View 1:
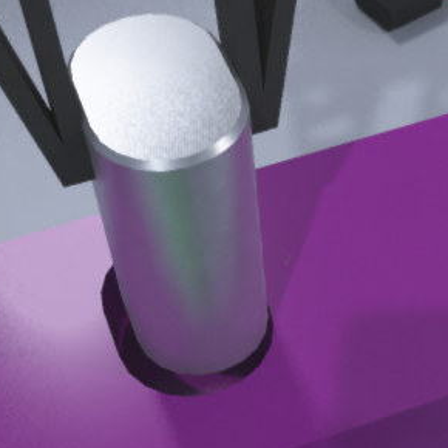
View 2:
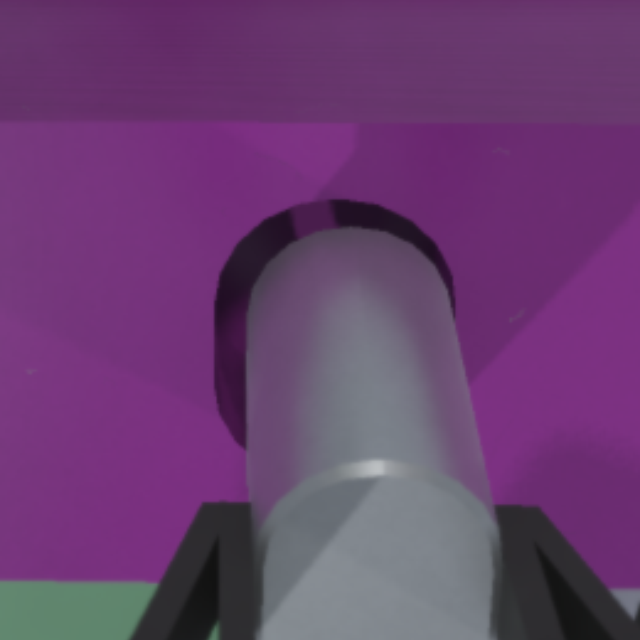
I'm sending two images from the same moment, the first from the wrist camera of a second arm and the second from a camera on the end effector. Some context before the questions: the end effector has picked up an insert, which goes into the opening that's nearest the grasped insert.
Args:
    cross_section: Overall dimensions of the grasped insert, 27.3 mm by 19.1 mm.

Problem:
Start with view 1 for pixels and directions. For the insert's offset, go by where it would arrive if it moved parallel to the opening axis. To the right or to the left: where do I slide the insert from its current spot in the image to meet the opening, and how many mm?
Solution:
To the left, 1.2 mm

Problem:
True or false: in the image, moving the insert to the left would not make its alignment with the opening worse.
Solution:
True
